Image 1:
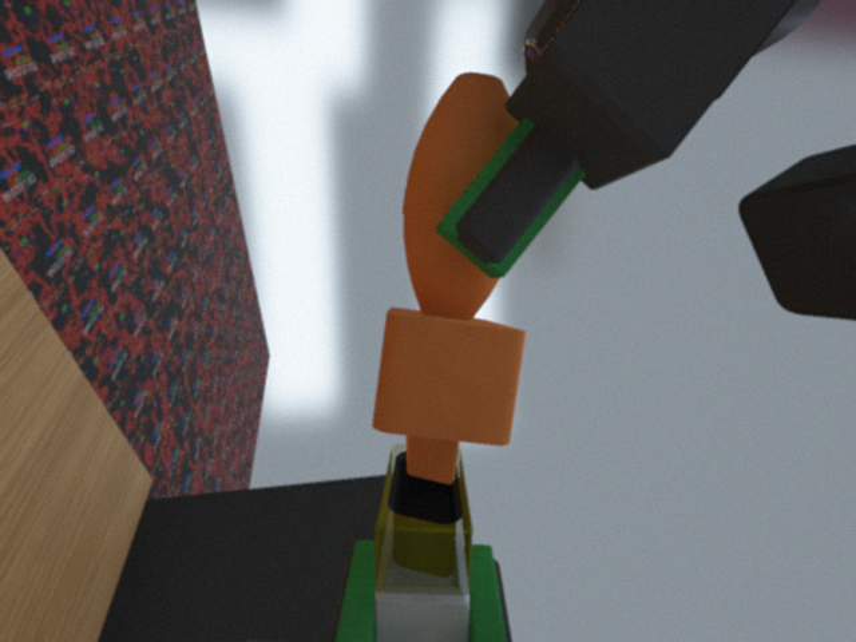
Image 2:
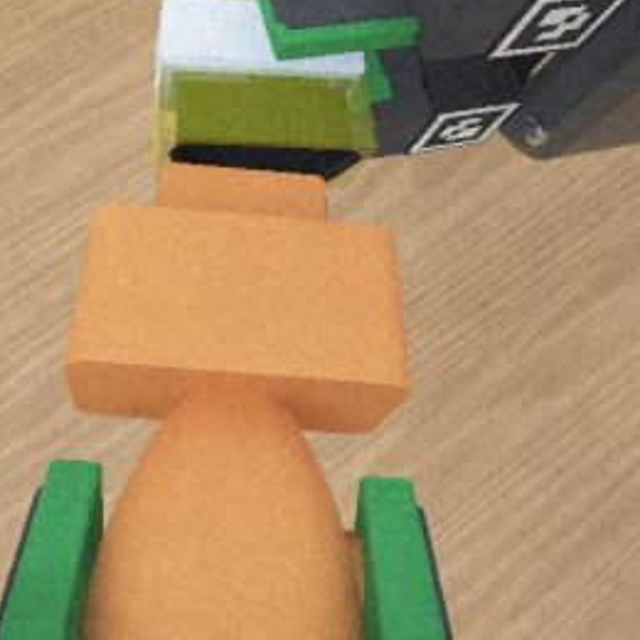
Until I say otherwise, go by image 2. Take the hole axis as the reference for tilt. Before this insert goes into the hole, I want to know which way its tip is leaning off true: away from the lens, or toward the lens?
Away from the lens

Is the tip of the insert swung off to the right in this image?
Yes.

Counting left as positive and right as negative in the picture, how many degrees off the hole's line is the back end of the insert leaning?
4°

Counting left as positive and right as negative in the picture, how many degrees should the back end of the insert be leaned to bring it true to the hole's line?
-4°

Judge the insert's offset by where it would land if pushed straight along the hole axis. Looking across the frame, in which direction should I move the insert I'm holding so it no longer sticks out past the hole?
To the right.

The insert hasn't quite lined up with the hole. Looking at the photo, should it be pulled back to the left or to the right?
It should be pulled back to the right.

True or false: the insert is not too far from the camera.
True

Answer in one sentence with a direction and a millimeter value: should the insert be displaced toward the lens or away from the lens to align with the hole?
It should be displaced 0.7 mm away from the lens.

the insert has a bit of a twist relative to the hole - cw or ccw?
ccw

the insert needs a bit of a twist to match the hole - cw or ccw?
cw

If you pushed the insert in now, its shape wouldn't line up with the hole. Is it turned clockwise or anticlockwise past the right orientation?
It's turned anticlockwise past it.
